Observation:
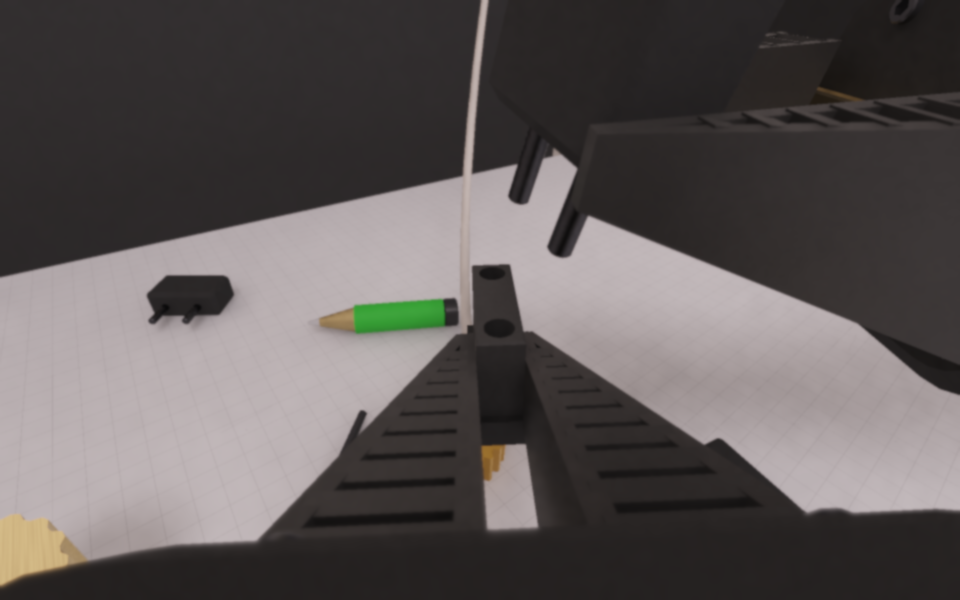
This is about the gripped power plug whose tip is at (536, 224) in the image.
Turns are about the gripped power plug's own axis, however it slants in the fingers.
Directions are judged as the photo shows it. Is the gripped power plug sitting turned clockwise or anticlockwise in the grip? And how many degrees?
16° anticlockwise
